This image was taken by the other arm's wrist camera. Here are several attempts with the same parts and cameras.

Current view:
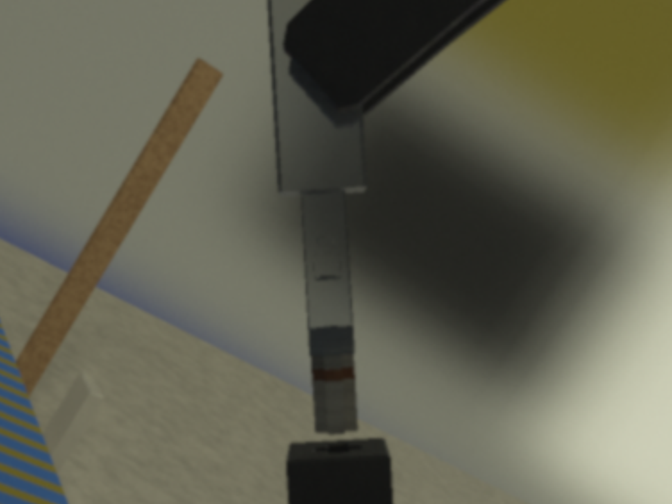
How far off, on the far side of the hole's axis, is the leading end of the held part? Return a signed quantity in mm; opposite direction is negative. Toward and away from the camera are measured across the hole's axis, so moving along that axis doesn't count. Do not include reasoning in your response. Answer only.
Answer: 0.0

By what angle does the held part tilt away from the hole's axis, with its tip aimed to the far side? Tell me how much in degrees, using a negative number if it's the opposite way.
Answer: 0.0

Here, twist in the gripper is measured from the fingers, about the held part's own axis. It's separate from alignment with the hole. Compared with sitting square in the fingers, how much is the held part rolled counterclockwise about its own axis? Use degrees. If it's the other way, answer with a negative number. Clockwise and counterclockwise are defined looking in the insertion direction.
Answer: 0.0

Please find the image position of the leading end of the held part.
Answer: [336, 431]

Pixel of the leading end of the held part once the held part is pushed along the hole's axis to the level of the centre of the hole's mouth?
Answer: [337, 448]

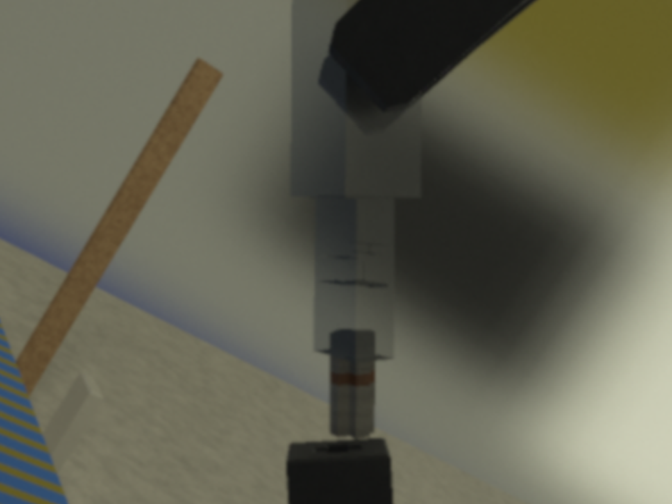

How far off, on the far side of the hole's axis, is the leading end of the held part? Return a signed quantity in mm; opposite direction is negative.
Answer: 1.8

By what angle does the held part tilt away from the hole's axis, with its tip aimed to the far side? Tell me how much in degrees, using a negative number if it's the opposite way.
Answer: 3.4

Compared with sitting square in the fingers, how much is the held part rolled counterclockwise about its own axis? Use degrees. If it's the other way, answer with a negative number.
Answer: 25.7

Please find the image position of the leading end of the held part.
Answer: [352, 433]

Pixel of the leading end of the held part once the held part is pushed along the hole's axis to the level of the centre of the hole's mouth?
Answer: [352, 444]

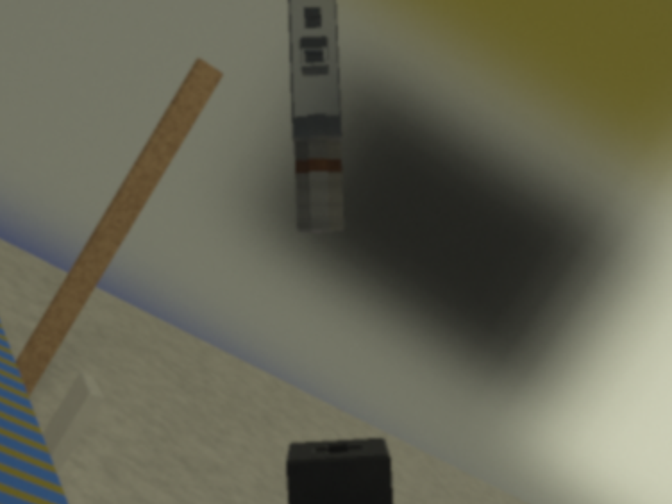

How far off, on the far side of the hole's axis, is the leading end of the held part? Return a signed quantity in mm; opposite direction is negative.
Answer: -8.3

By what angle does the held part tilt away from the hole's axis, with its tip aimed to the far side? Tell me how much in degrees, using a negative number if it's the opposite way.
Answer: -1.3

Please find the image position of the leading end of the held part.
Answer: [320, 231]

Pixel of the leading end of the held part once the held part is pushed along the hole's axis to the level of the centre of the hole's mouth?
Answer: [334, 460]

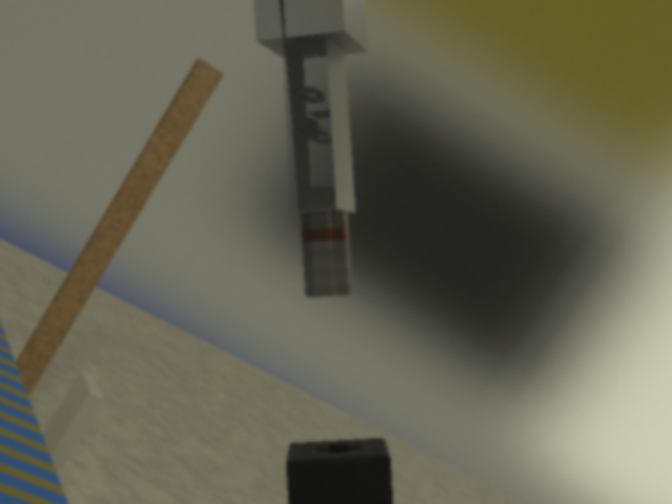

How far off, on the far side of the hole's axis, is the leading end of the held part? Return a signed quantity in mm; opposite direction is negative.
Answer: -3.1

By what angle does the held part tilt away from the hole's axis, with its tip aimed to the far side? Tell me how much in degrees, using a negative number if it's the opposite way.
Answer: -1.3

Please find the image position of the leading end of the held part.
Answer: [328, 296]

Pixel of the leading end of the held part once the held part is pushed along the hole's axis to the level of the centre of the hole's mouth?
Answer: [338, 452]

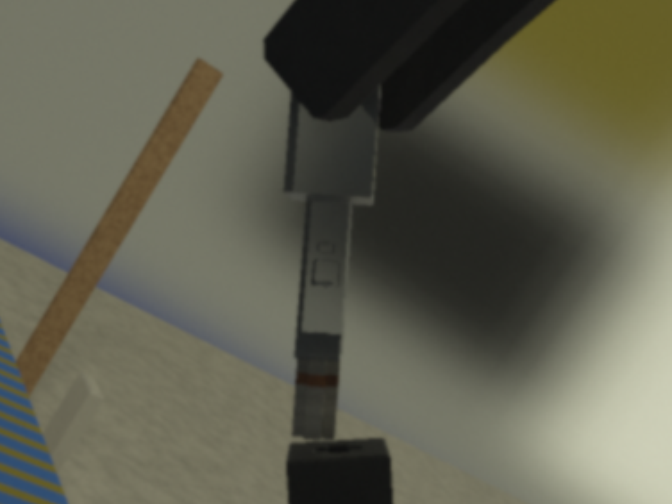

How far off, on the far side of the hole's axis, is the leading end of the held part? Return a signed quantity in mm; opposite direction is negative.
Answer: 0.2

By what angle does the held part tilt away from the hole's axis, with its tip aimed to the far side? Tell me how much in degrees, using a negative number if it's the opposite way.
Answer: -1.5

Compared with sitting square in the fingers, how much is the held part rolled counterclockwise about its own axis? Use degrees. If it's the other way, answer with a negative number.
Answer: 22.3

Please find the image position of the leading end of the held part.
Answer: [313, 437]

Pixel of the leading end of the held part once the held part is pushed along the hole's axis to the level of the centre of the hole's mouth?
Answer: [314, 449]

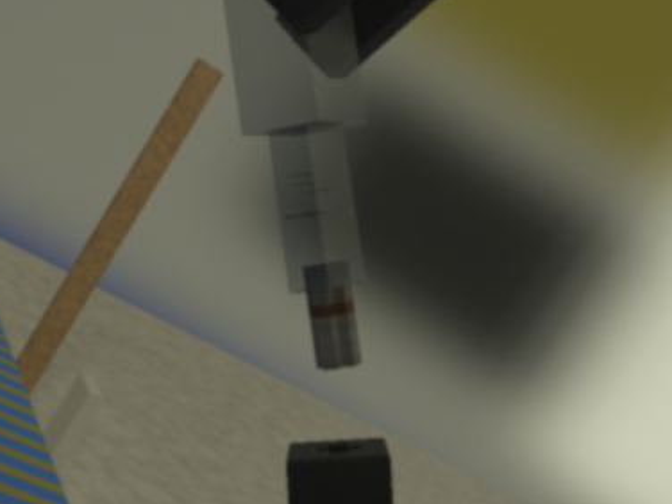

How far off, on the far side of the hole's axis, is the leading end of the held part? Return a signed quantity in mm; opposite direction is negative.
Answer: 1.6

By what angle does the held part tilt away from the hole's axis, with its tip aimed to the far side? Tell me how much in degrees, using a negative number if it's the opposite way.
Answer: 0.9

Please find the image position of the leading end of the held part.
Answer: [339, 366]

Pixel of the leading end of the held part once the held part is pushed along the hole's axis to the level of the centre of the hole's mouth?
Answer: [343, 445]

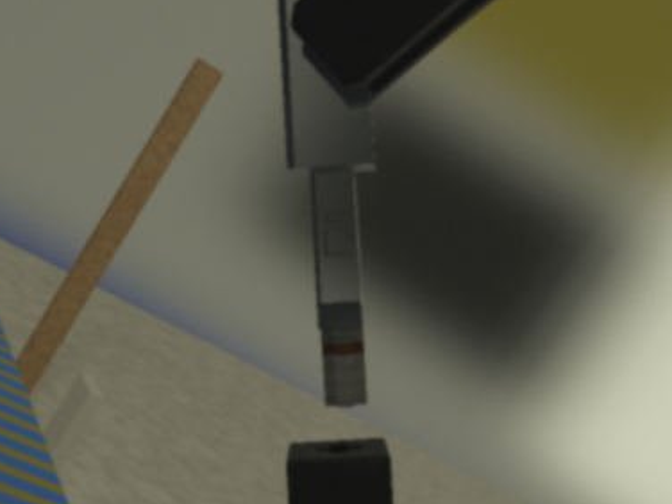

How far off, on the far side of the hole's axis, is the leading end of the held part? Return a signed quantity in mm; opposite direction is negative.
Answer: 3.3

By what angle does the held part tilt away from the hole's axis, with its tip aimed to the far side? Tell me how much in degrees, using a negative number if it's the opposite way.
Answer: 0.0

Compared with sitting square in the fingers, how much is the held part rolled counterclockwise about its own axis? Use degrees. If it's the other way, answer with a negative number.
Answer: 0.0

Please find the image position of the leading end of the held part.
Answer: [346, 404]

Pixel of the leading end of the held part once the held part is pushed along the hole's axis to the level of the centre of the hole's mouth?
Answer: [348, 443]

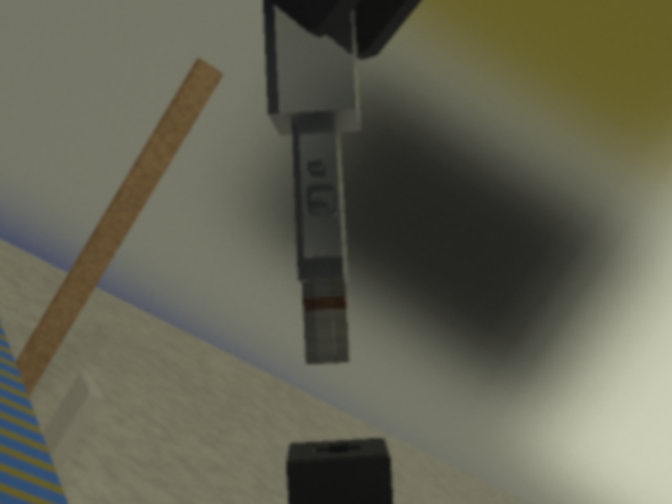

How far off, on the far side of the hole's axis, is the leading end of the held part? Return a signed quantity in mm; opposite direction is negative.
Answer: -1.2

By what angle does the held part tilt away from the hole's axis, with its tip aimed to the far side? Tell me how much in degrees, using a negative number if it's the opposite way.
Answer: -5.3

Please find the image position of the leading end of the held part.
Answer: [327, 363]

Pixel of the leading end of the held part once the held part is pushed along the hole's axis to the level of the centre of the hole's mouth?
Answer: [332, 450]
